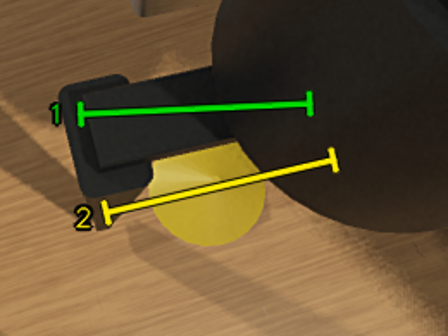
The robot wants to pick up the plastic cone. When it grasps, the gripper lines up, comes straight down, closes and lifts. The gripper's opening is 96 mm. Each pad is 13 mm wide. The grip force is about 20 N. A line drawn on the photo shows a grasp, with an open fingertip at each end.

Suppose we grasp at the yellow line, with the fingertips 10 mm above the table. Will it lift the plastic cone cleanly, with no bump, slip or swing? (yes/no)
no
